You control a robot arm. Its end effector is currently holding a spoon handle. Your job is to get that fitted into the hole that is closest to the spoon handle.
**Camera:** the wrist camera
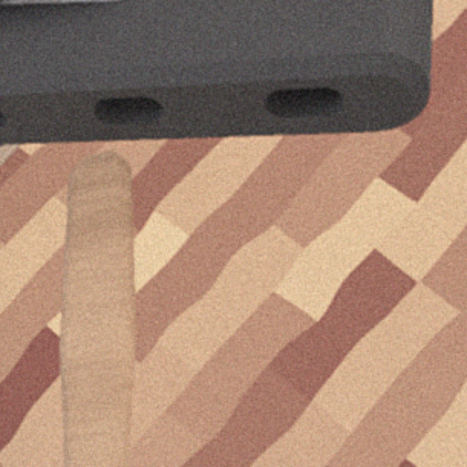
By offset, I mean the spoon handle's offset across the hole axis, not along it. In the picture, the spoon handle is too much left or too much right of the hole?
Too much left
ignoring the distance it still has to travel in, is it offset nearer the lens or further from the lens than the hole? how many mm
further from the lens, 10.2 mm
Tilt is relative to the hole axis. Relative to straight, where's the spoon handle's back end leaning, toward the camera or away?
It's leaning toward the camera.
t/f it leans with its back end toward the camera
true
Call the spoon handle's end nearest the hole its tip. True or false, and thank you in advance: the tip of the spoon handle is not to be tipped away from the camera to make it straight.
True
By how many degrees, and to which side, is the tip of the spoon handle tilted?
9.0° to the left
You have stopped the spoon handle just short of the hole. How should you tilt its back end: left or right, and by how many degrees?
Left, 9.0°
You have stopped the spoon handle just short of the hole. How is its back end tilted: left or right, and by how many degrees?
Right, 9.0°
